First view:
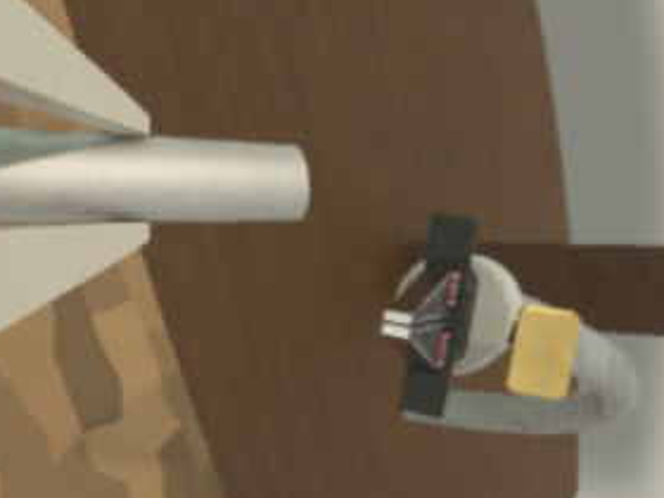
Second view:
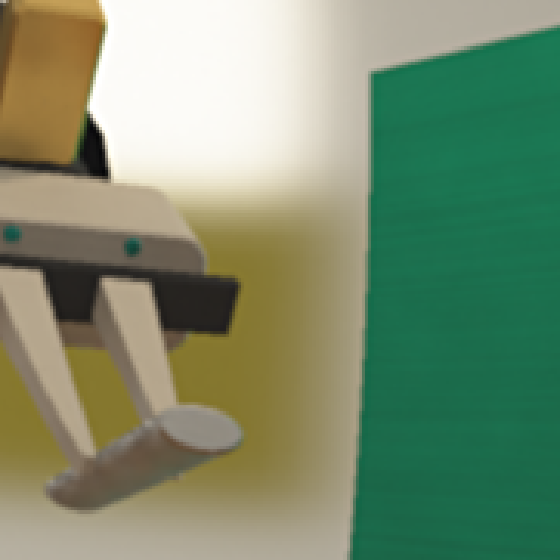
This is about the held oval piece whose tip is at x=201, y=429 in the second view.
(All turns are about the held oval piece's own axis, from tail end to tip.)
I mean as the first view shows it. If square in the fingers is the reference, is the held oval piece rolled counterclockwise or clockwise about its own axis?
counterclockwise
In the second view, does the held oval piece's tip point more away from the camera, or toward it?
toward
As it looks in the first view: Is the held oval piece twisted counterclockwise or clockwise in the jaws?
counterclockwise
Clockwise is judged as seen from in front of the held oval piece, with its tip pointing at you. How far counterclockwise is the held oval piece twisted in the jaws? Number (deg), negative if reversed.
-7
